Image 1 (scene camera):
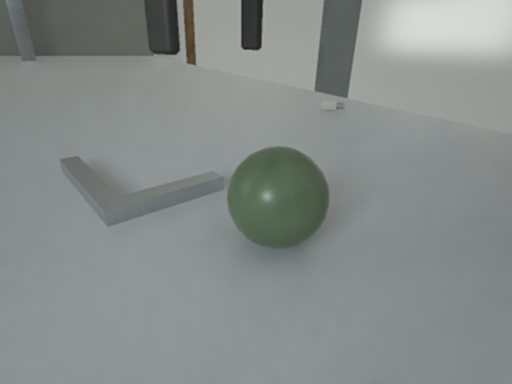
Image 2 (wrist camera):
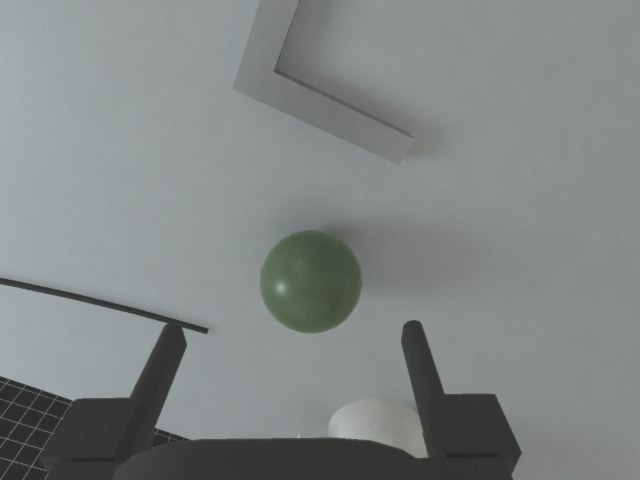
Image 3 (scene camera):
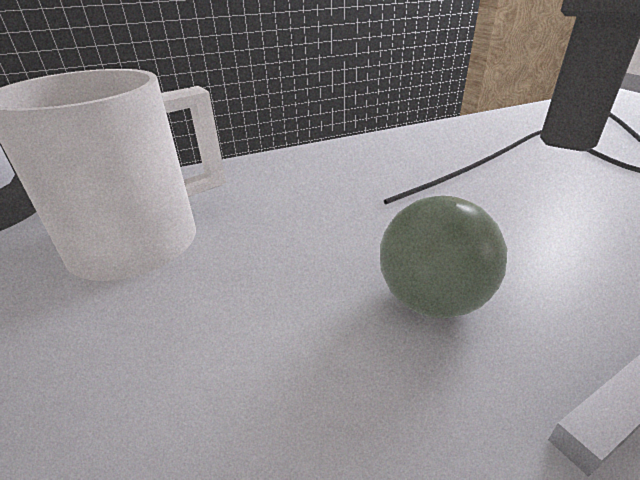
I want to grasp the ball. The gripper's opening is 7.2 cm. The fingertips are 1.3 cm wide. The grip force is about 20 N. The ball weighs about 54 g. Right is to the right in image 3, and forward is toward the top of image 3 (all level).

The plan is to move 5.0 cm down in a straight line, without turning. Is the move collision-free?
Yes.
